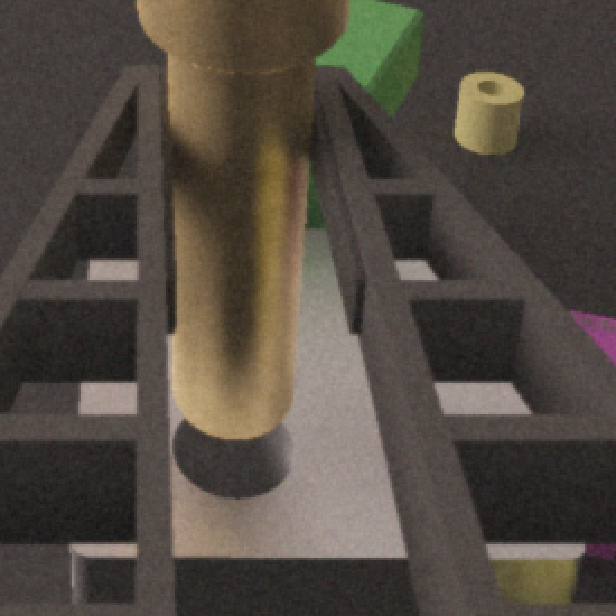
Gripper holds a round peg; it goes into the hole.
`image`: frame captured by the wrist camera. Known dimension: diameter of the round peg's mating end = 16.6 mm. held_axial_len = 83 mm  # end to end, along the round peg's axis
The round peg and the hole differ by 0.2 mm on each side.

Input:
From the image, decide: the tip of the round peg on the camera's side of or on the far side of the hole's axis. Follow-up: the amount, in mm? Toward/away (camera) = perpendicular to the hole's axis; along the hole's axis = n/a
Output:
2.1 mm to the far side
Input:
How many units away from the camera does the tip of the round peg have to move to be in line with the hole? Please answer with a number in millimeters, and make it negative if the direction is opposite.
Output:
-2.1
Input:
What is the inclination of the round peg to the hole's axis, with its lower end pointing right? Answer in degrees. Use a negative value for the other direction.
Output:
1
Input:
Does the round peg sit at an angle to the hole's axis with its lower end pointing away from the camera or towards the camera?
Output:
Away
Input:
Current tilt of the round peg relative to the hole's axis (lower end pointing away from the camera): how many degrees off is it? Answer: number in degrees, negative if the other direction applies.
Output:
7
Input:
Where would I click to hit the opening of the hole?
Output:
(233,447)
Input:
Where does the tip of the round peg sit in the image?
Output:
(232,396)
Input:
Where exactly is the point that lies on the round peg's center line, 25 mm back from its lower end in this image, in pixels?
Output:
(236,266)
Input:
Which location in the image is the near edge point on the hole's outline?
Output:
(231,498)
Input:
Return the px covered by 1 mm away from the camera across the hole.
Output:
5.8
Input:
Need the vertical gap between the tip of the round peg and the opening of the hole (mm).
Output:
7.3
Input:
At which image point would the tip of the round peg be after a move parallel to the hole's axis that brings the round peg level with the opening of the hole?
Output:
(231,435)
